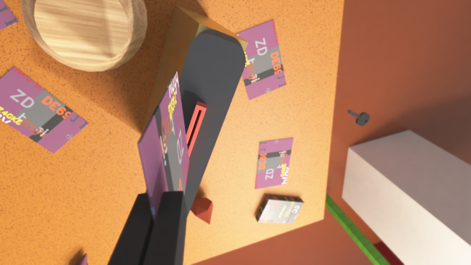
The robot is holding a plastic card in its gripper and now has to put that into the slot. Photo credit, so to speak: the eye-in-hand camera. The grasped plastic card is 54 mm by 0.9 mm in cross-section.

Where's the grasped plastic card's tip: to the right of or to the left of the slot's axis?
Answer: Left

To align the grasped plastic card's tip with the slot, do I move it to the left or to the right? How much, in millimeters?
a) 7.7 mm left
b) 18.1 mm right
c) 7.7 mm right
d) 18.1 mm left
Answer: c

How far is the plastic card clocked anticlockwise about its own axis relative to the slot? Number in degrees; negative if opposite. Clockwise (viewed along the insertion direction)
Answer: +23.7

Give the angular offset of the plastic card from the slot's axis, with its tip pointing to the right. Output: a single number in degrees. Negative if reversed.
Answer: -2.5

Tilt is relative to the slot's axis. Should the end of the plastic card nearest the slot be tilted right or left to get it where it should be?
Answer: right

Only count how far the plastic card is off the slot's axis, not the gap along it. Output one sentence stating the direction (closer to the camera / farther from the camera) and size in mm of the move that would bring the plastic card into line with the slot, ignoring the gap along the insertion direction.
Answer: Move it 26.3 mm farther from the camera.
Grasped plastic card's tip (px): (182, 118)
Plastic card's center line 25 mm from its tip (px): (178, 137)
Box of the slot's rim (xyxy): [175, 110, 201, 180]
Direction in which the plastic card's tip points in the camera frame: [-0.07, -0.41, 0.91]
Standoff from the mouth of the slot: 19.9 mm
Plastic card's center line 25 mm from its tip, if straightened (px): (175, 137)
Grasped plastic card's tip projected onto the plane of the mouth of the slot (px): (187, 107)
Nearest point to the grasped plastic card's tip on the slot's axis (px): (183, 161)
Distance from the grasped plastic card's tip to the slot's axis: 27.4 mm
